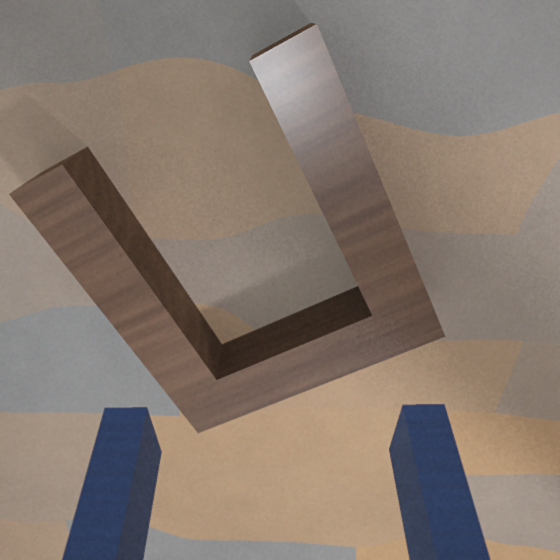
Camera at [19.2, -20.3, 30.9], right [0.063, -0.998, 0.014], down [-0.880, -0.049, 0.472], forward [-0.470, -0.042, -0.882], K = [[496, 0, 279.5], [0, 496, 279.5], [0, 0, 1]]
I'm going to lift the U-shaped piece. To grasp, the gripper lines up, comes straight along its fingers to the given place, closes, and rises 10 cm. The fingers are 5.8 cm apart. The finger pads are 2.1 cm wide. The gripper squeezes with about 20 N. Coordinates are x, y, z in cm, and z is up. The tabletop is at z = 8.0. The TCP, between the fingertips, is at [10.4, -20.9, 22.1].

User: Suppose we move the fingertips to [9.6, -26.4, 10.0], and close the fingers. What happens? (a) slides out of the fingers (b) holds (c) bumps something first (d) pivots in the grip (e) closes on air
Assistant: b
